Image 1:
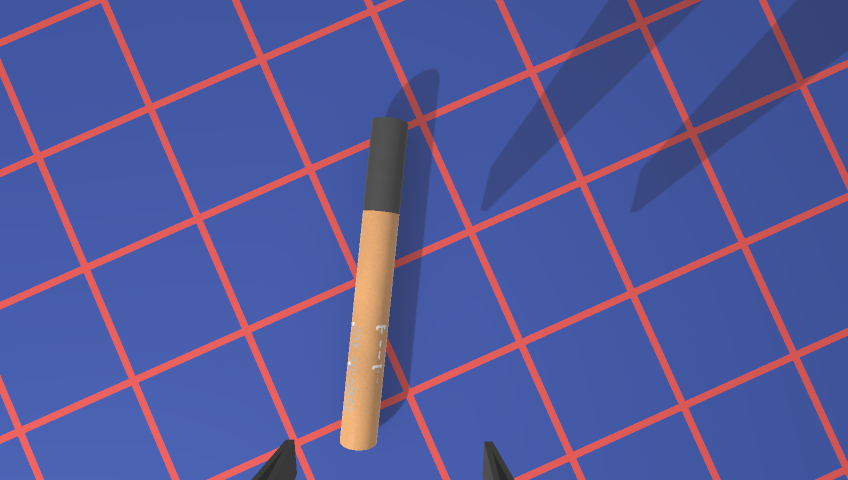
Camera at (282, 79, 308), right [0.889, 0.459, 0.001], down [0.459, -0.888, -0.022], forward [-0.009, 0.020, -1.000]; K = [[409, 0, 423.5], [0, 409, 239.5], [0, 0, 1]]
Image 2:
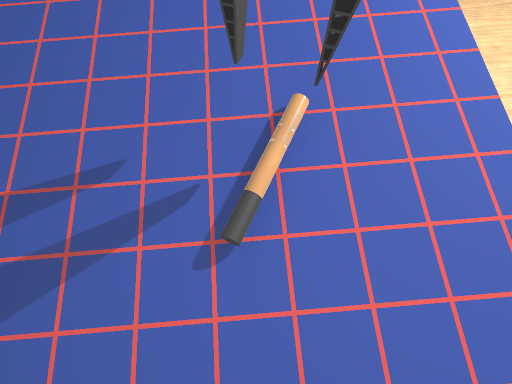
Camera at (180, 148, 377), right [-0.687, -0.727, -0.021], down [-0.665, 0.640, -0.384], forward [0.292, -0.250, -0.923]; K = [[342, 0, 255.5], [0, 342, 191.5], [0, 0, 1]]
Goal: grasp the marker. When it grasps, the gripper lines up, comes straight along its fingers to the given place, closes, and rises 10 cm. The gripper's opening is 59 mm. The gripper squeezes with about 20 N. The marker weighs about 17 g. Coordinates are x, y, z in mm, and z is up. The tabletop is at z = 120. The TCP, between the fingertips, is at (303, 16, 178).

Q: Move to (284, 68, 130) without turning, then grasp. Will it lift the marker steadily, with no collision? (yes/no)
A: yes

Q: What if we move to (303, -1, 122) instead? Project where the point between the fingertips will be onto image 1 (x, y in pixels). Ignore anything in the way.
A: (383, 427)

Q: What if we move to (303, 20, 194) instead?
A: (391, 474)
